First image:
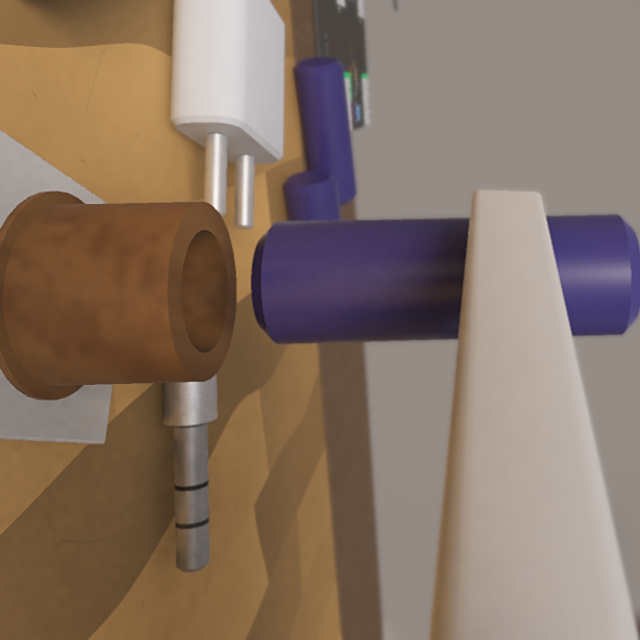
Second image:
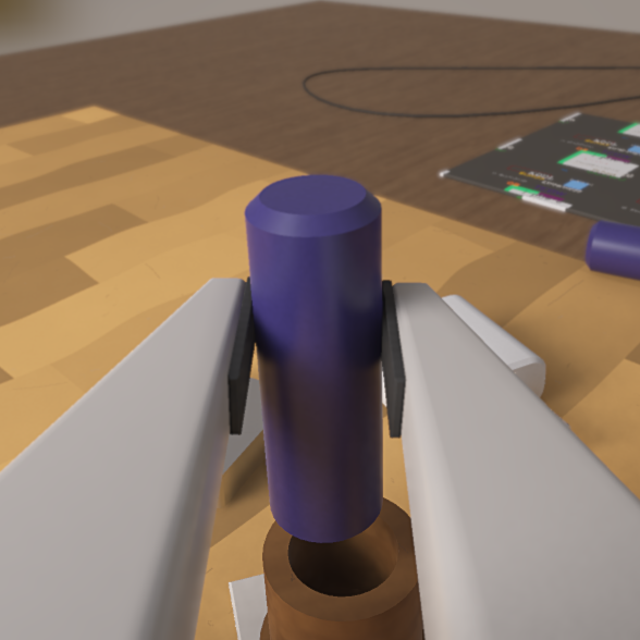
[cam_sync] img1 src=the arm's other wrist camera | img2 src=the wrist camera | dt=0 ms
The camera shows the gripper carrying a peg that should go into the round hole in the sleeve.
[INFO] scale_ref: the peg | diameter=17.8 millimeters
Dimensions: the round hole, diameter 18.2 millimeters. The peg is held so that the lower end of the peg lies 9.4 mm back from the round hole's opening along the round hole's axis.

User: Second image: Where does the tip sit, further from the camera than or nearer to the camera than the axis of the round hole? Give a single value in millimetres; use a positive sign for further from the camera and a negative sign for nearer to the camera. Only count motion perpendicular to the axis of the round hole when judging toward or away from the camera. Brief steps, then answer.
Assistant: The second image: tip at (326, 506), round hole at (343, 548)
The first image: tip at (266, 283), round hole at (206, 290)
Let g be the gap along the axis, d the offset away from the second image's camera, and s the offset to the right in the second image
s ≈ -2.4 mm
In the second image it looks 6.2 mm out along the axis: 0.67 g + 0.74 d + 0.01 s = 6.2
In the first image it looks -0.9 mm across the axis (down is positive): -0.89 d + 0.46 s = -0.9
Solving: g = 9.5 mm, d = -0.2 mm
Answer: -0.2
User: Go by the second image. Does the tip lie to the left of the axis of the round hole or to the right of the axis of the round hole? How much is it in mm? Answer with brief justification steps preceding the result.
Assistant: Tip at (326, 506), round hole at (343, 548)
Gap along the axis ≈ 9.4 mm
Pushed straight in, it lands at (328, 550)
Its miss has a component of 14.4 px to the left
Scale that way ≈ 6.11 px/mm
Offset = 14.4 / 6.11 = 2.4 mm
Answer: 2.4 mm left
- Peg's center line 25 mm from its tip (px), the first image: (437, 278)
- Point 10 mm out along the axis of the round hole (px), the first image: (274, 289)
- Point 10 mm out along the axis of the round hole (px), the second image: (341, 502)
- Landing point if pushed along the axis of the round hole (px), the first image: (200, 284)
